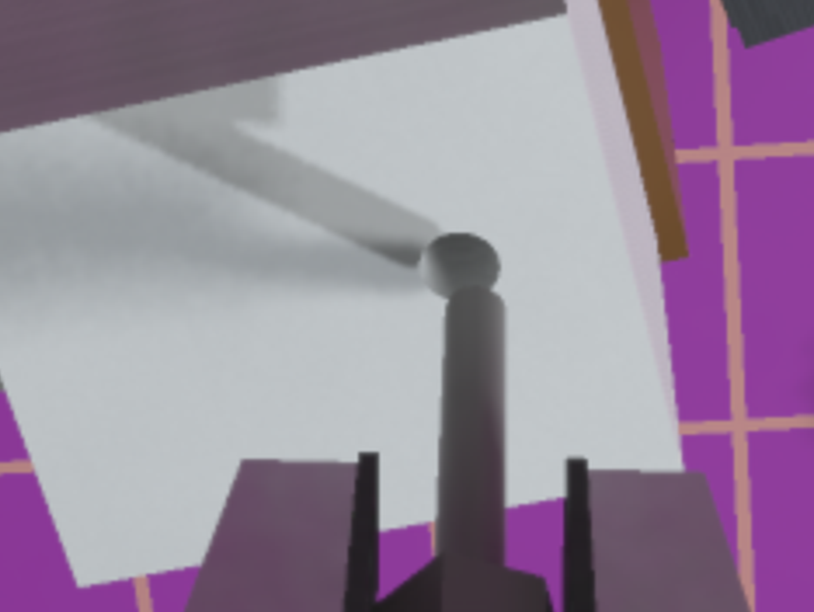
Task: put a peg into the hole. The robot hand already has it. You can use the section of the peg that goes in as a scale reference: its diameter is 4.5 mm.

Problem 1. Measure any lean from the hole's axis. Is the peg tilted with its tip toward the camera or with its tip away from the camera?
It's tilted 2° with its tip away from the camera.

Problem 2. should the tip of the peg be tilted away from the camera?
no

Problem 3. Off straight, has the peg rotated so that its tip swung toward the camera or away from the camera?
Away from the camera

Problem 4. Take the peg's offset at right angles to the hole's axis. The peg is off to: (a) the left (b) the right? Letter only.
b

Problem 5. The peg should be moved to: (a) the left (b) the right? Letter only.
a

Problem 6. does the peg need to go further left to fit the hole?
yes
